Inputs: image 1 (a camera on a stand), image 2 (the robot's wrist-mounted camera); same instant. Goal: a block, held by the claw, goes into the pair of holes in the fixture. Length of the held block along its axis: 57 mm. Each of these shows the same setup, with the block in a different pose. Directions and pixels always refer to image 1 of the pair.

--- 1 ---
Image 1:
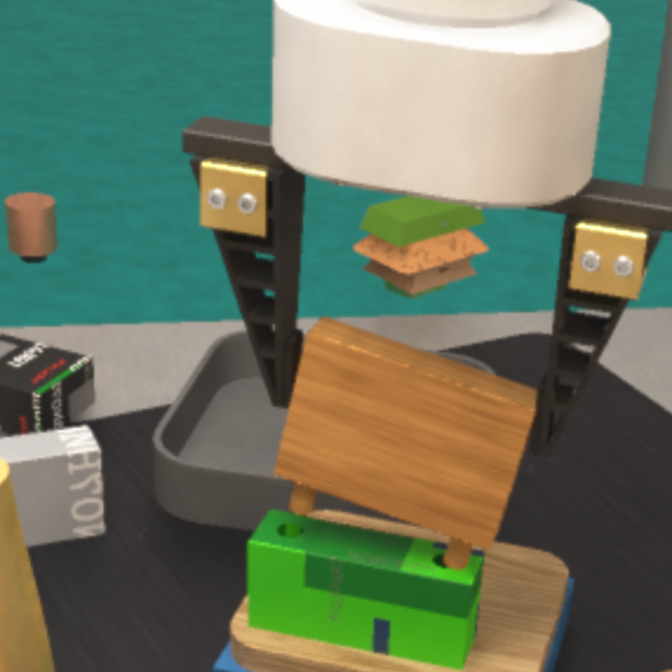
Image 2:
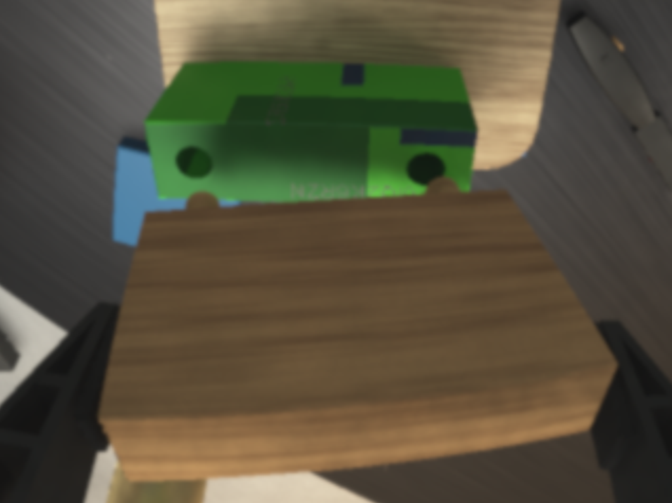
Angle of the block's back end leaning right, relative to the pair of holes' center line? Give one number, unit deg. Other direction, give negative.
11
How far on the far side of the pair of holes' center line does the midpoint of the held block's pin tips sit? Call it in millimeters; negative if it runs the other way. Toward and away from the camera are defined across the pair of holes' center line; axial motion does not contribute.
-4
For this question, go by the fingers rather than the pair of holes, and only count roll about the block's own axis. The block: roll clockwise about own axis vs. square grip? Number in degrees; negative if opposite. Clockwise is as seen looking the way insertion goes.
0
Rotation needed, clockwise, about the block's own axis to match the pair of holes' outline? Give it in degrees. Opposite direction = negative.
0

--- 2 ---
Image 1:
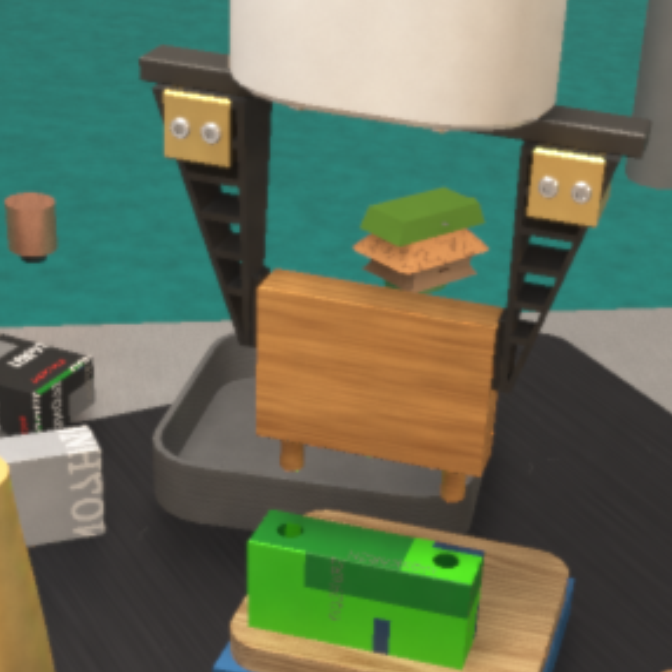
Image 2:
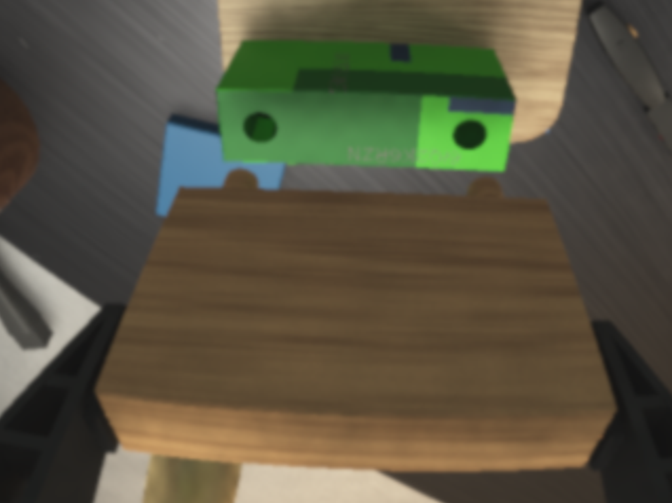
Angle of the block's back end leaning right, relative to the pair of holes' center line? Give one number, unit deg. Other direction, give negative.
0
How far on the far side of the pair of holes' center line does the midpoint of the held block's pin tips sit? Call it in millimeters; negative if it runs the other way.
0
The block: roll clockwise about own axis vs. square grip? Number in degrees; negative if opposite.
0
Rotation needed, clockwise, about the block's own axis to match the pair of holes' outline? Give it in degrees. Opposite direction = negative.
0

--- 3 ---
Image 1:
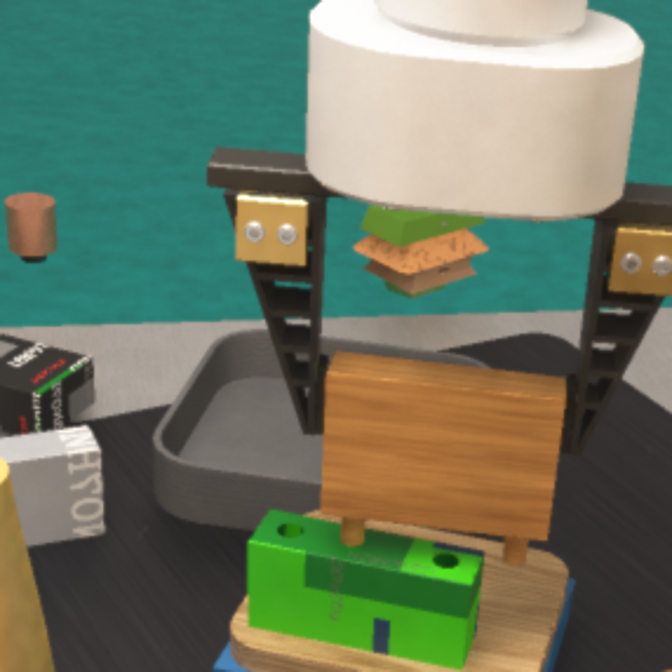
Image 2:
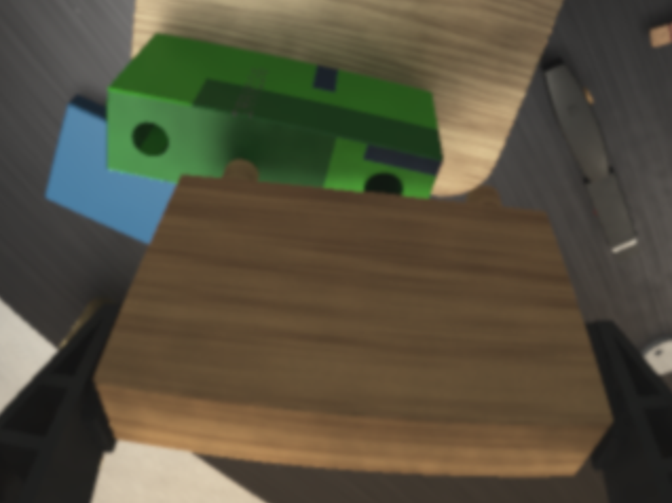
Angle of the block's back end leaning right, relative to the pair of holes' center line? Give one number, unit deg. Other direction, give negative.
0
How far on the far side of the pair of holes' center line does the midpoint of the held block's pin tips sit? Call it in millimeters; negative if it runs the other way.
-3
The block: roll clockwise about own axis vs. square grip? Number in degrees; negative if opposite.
5
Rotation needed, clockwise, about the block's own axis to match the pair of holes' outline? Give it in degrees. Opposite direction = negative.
8

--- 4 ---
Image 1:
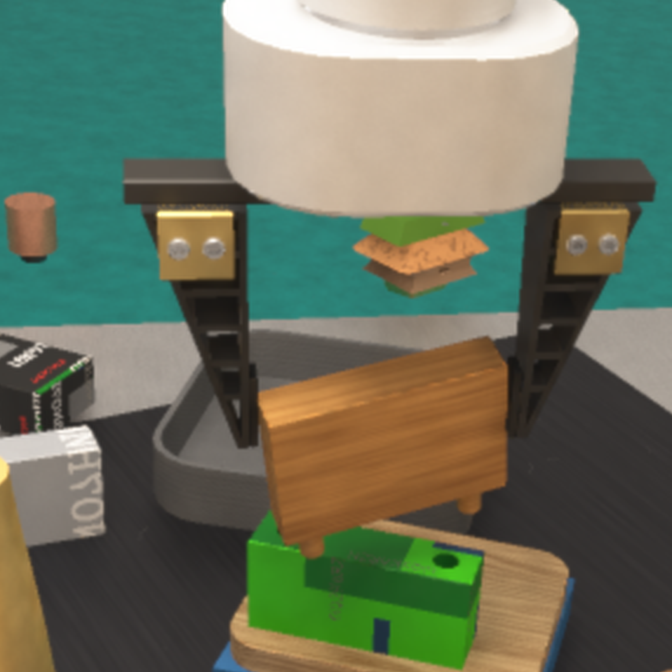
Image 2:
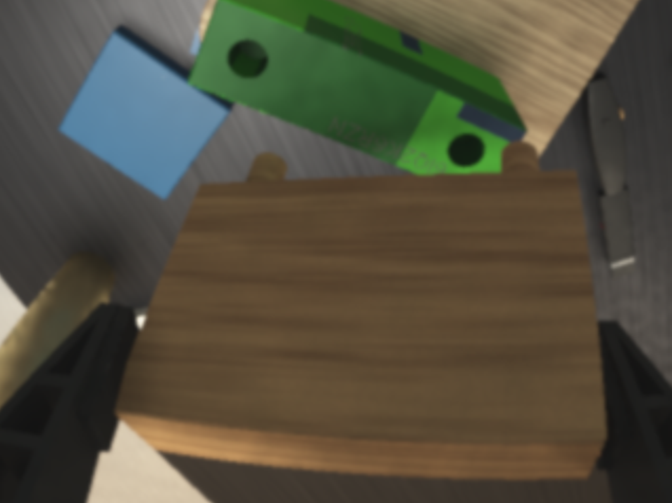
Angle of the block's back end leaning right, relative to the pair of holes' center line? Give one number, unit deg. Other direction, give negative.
-5
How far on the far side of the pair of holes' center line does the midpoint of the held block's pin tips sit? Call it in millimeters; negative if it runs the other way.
-5
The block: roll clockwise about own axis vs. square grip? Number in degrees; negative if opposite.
-12
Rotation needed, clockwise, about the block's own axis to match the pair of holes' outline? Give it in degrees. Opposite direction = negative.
34
